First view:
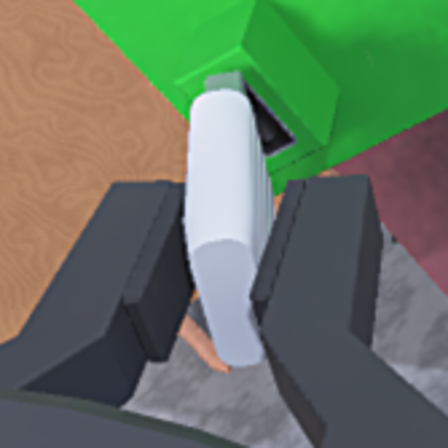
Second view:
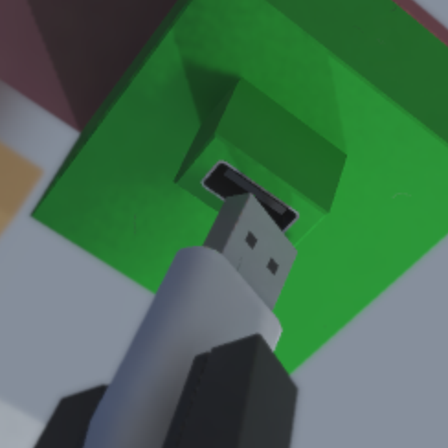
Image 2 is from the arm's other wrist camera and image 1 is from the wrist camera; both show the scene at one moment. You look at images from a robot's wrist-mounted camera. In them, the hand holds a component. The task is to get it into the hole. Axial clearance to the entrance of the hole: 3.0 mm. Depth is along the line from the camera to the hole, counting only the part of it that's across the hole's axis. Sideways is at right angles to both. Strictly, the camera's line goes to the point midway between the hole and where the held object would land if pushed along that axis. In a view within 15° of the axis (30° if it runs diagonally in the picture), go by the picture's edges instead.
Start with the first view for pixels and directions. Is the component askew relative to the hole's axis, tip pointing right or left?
left
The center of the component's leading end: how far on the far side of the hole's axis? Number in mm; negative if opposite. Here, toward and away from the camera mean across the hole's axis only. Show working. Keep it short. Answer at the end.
The first view: tip at (233, 113), hole at (251, 116)
The second view: tip at (263, 224), hole at (250, 199)
Let g be the gap along the axis, d the offset away from the first view's camera, and s the offset to the right in the first view
s ≈ -2.3 mm
In the first view it looks 0.3 mm out along the axis: 0.59 g + 0.8 d + 0.01 s = 0.3
In the second view it looks 2.5 mm out along the axis: 0.64 g - 0.72 d + 0.28 s = 2.5
Solving: g = 2.9 mm, d = -1.8 mm
Answer: -1.8
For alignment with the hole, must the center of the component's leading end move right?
yes
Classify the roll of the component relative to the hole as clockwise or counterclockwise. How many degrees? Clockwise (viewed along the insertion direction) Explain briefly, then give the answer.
Across its tip, its midline runs from (216, 116) to (250, 110)
Matched to the hole, that would run from (219, 122) to (247, 104)
So it's rolled about 26° clockwise
Answer: clockwise, 26 degrees
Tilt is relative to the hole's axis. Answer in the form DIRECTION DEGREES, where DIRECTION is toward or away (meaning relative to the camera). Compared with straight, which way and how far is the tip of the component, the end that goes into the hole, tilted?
away 11
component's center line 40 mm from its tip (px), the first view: (234, 279)
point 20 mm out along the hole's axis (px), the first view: (223, 208)
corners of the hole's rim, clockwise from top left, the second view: (221, 161), (298, 214), (278, 235), (202, 183)
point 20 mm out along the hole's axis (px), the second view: (213, 293)
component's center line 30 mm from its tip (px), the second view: (180, 402)
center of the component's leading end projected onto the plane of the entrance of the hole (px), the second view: (268, 211)
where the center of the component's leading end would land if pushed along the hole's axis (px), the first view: (237, 100)
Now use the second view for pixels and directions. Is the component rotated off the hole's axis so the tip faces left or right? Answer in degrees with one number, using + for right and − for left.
3
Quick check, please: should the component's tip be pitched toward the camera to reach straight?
No
